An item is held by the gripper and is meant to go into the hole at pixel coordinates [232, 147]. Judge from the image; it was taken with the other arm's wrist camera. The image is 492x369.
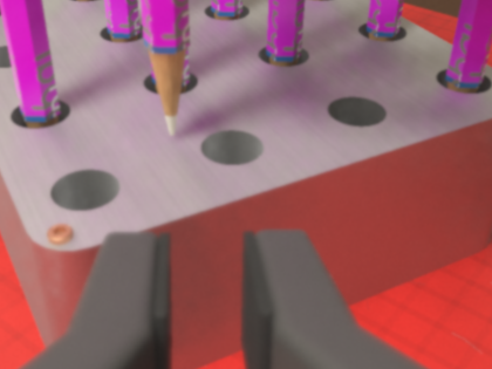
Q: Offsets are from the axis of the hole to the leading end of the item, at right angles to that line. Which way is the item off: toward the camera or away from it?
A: Away from the camera, 3.9 mm.
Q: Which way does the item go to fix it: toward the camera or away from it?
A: Toward the camera, 3.9 mm.
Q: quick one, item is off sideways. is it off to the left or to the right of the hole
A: to the left
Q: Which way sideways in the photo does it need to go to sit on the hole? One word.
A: right
